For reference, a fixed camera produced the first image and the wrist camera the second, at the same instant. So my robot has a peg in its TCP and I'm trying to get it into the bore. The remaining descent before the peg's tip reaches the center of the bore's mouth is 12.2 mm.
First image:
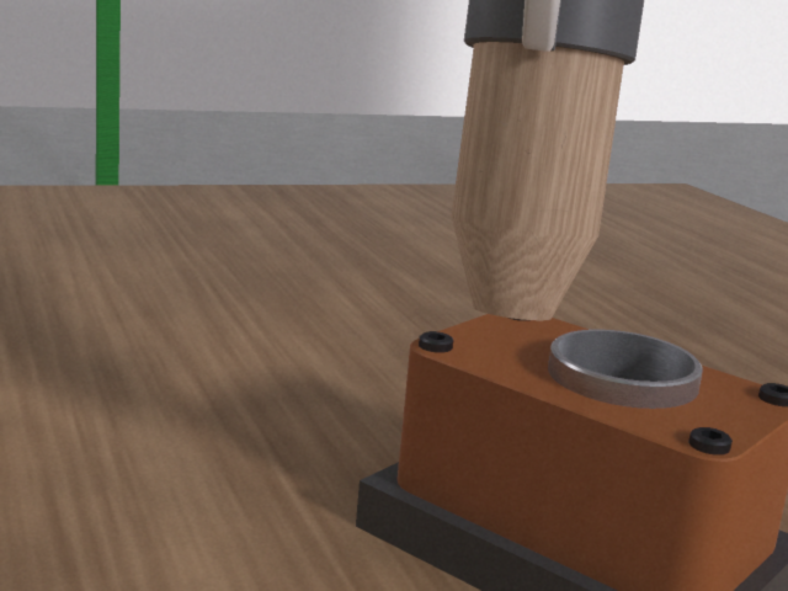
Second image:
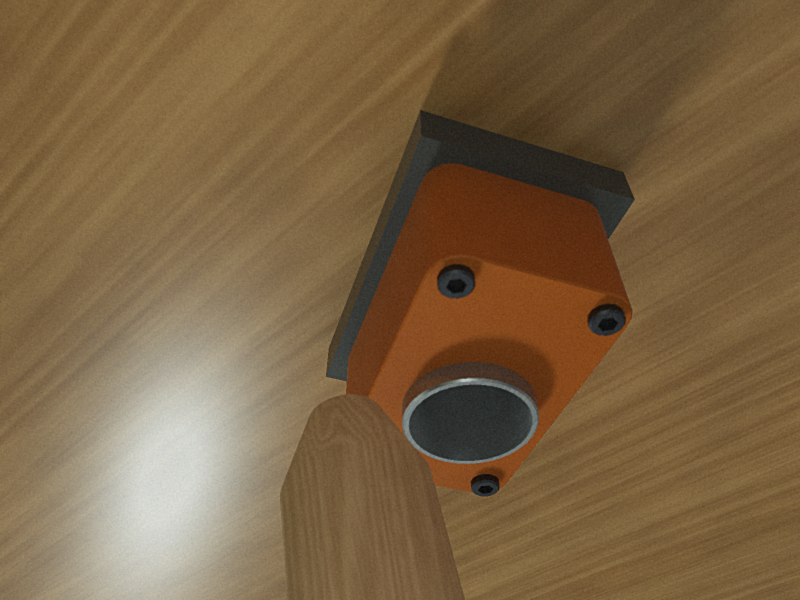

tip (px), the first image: (512, 312)
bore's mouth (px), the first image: (626, 354)
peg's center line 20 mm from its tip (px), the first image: (528, 197)
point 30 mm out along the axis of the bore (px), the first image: (650, 202)
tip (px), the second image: (345, 419)
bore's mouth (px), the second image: (470, 425)
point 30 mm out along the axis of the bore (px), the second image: (482, 559)
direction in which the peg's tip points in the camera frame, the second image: [-0.18, -0.64, 0.74]
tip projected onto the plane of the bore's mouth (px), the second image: (348, 369)
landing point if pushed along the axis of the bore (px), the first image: (504, 377)

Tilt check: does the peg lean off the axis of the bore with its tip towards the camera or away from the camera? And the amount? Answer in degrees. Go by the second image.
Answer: 1.5° away

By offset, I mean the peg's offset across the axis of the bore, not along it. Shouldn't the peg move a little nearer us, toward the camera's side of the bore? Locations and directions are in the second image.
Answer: No

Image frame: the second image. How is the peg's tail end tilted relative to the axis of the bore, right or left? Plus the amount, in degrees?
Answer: 10.6° right

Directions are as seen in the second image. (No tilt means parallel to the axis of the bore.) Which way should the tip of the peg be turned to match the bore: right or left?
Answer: Right
